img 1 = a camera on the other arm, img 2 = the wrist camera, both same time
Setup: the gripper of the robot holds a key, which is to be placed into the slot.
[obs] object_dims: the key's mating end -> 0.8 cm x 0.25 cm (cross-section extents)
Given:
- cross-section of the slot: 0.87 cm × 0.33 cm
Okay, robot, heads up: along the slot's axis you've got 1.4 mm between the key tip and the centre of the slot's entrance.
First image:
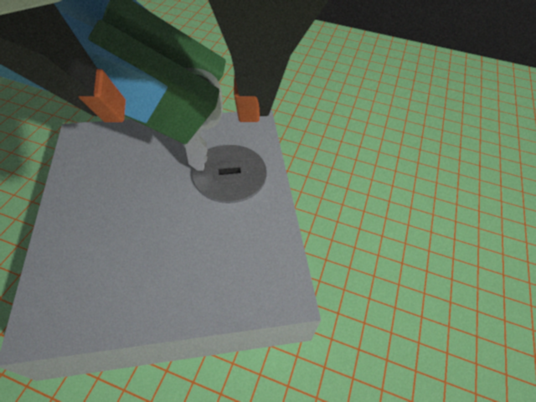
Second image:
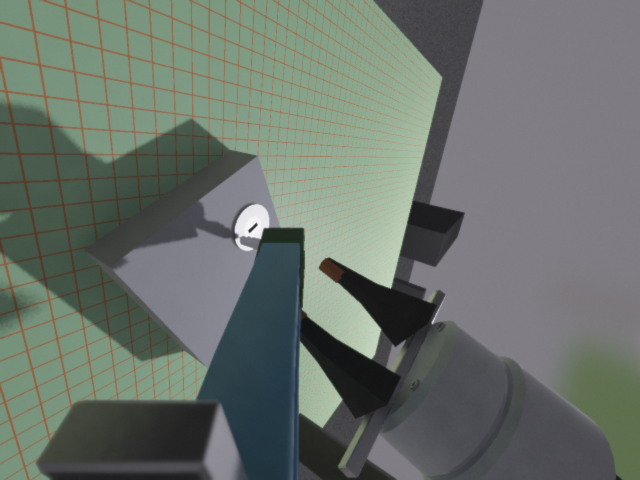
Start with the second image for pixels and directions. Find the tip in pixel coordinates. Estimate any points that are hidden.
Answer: (241, 238)
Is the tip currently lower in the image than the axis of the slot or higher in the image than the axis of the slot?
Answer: lower
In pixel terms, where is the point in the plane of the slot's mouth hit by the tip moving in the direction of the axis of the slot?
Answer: (239, 237)
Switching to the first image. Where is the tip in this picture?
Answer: (200, 168)
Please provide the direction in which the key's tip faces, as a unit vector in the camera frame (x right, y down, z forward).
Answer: [-0.02, 0.66, 0.75]
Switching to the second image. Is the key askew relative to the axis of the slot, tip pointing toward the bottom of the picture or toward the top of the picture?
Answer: down
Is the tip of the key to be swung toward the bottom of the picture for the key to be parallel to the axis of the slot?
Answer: no
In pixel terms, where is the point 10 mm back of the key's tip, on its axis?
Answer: (253, 242)
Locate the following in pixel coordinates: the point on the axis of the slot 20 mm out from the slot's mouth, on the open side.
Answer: (278, 237)
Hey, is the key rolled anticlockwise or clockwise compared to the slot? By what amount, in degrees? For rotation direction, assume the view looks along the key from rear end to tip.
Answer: 12° clockwise
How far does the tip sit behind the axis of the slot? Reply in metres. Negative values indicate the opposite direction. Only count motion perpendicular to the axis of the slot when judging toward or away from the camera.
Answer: -0.007
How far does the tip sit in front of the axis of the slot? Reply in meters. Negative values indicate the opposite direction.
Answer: 0.007
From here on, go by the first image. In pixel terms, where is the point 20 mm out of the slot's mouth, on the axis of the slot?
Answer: (226, 133)
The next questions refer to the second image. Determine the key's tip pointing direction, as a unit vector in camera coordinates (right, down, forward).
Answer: [-0.82, -0.22, 0.53]
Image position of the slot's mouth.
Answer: (252, 227)
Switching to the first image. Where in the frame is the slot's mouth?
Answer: (229, 171)
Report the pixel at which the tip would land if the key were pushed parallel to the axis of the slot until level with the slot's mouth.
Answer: (201, 170)
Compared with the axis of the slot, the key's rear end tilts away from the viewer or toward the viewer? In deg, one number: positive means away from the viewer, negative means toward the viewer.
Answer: 6
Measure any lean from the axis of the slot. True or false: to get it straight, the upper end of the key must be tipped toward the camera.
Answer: True
